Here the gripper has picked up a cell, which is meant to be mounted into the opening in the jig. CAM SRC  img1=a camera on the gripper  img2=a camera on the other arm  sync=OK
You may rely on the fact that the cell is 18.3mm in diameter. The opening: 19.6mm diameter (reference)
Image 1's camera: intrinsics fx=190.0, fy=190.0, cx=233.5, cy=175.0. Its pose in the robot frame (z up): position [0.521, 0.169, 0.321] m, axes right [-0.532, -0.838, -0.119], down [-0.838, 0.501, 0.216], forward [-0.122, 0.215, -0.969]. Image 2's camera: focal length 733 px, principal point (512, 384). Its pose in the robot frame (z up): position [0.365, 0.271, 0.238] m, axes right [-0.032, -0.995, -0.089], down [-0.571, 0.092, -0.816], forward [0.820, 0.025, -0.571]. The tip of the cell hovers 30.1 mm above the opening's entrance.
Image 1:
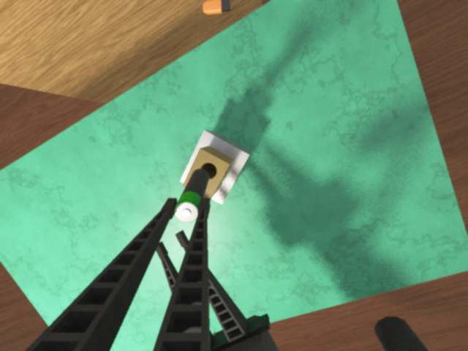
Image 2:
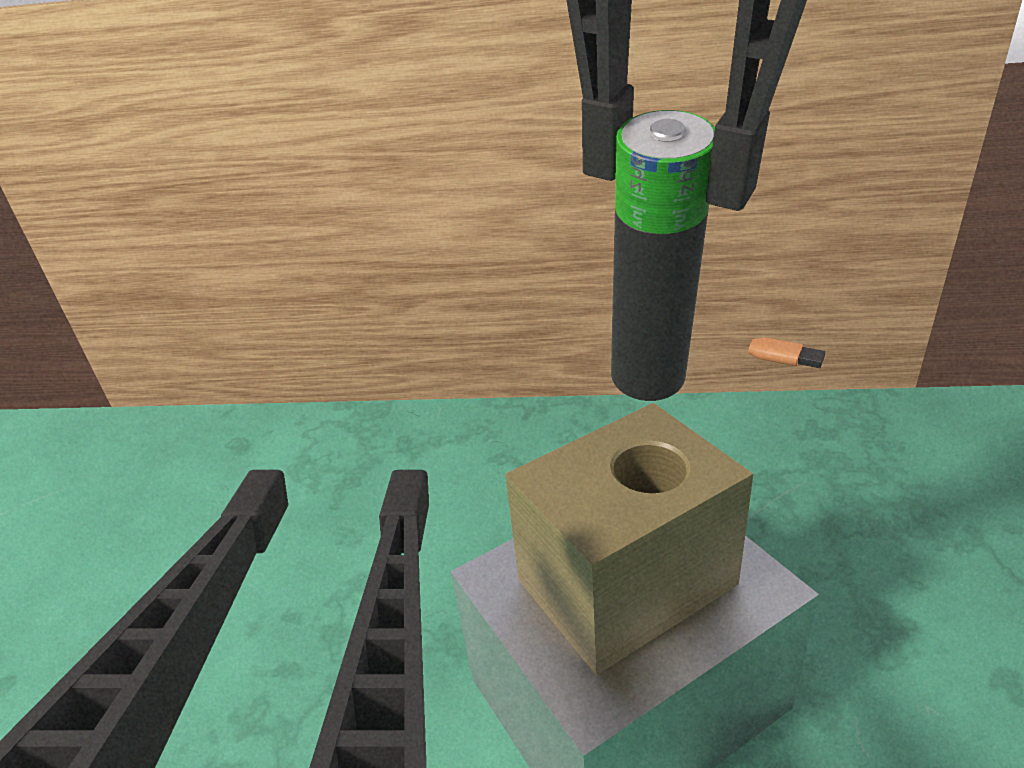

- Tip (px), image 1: (200, 176)
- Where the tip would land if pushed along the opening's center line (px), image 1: (207, 171)
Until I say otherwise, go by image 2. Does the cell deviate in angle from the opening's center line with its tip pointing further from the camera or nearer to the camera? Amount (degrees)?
Further, 13 degrees
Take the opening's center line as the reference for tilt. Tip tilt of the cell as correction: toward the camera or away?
As correction, the tip should be tilted 13° toward the camera.
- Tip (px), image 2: (648, 374)
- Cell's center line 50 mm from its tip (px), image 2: (661, 203)
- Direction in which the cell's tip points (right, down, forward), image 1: [0.00, -0.40, 0.92]
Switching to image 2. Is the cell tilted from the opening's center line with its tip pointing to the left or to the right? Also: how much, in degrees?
Left, 2 degrees
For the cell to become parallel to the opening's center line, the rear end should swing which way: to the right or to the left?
Left
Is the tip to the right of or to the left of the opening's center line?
Left
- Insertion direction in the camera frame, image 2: [0.09, 0.82, 0.57]
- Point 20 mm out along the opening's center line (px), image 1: (204, 174)
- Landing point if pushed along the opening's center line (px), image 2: (646, 465)
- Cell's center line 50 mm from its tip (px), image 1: (190, 201)
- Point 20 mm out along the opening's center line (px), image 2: (651, 407)
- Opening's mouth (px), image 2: (649, 465)
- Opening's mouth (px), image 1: (208, 170)
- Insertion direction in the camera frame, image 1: [0.12, -0.22, 0.97]
